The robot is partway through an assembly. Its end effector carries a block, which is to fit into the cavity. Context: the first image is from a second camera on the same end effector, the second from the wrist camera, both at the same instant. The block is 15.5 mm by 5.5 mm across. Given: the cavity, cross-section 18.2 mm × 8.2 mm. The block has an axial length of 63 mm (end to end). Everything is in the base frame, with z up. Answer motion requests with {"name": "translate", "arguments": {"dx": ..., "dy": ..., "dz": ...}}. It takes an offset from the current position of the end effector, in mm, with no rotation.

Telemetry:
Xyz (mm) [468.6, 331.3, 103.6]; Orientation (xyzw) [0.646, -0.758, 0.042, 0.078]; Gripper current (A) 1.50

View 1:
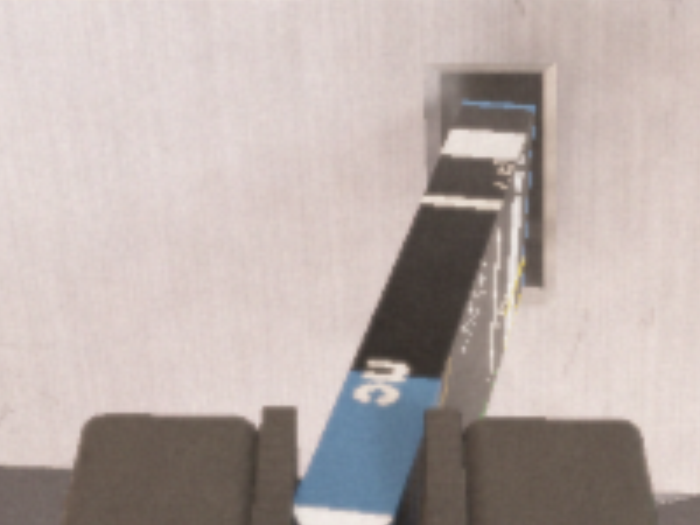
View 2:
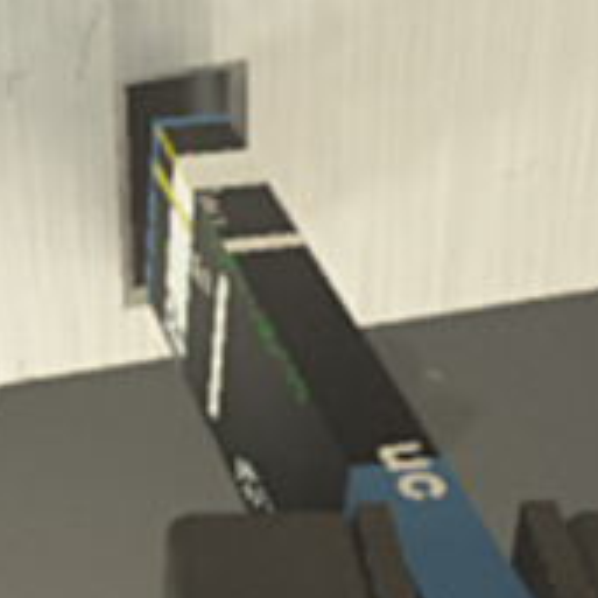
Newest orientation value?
[0.646, -0.758, 0.042, 0.078]
